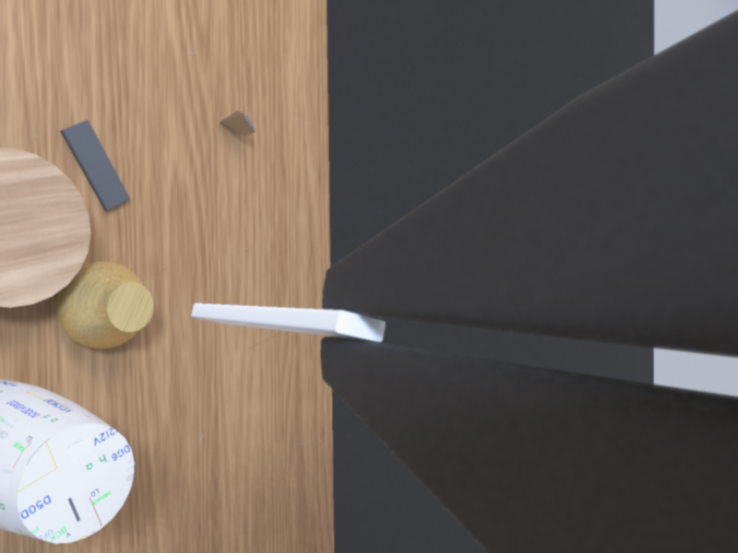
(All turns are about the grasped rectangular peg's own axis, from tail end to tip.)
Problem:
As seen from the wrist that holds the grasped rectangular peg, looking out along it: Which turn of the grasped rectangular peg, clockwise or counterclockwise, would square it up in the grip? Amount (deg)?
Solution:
12° counterclockwise

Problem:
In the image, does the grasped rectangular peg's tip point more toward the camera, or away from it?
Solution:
Away

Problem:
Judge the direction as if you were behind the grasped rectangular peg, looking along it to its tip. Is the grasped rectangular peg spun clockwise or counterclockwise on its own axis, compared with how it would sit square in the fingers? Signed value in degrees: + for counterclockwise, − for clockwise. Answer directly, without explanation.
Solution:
-12
